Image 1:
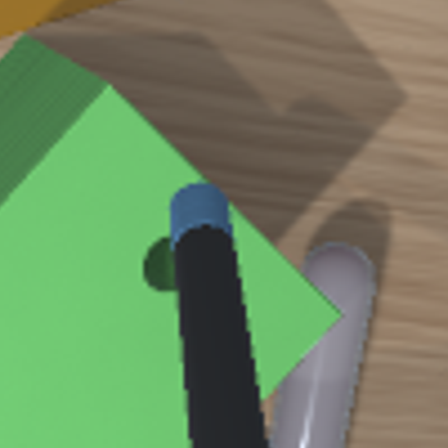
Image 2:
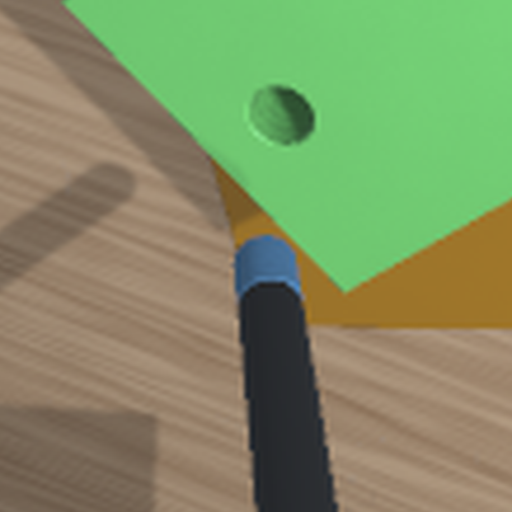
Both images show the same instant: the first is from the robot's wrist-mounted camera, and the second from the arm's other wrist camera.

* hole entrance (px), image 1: (171, 264)
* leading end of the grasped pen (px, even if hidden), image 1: (198, 205)
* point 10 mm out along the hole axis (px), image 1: (195, 283)
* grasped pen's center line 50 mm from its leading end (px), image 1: (222, 396)
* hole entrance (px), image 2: (280, 116)
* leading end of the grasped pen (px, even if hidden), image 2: (264, 260)
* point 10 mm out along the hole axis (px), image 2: (260, 154)
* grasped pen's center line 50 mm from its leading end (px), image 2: (289, 459)
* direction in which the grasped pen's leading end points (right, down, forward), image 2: [0.01, -0.53, 0.85]
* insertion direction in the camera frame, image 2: [0.34, -0.65, 0.68]
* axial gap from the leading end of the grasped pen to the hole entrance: 15 mm
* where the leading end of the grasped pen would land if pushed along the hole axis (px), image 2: (292, 201)
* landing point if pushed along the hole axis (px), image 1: (161, 179)
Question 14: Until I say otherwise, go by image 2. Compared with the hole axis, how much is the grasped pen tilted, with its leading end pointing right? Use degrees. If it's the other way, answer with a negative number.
-14.3
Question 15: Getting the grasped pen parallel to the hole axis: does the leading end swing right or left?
right
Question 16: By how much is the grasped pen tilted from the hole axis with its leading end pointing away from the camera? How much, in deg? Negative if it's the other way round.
17.6
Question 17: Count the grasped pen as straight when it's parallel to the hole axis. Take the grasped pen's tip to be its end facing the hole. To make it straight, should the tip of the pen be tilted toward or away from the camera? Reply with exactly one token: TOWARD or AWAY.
TOWARD
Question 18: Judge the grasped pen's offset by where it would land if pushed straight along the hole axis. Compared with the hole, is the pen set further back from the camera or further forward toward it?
Further back
